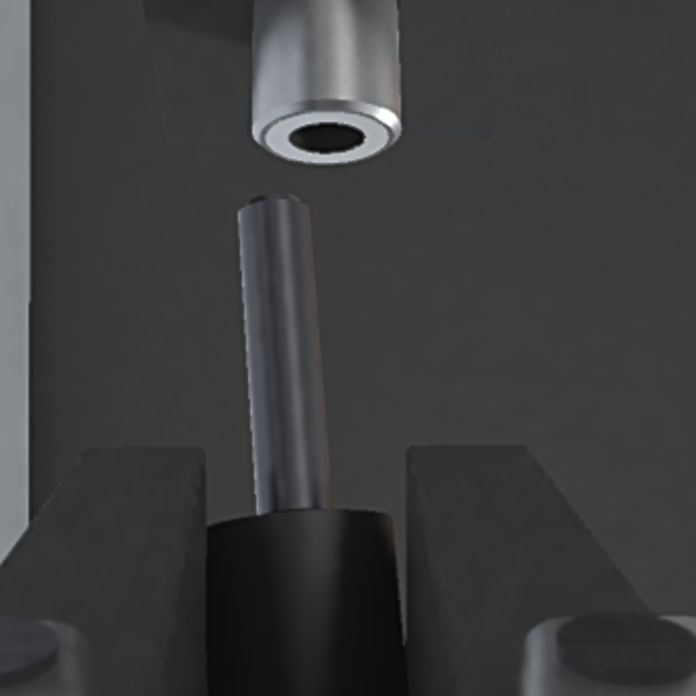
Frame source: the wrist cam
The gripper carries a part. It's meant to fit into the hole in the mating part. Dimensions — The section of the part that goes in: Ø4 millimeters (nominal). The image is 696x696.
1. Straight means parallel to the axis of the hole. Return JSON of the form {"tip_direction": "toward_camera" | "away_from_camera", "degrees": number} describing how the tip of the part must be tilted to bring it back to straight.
{"tip_direction": "away_from_camera", "degrees": 3}

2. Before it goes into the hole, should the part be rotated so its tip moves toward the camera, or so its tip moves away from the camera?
It should be rotated so its tip moves away from the camera.

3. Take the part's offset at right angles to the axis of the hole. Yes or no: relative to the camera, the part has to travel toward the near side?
Yes

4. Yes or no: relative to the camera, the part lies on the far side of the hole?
Yes

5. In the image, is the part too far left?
Yes

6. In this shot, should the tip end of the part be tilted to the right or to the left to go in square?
It should be tilted to the right.

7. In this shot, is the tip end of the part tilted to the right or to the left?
It's tilted to the left.

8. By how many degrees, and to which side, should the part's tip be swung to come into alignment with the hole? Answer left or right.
4 degrees, right
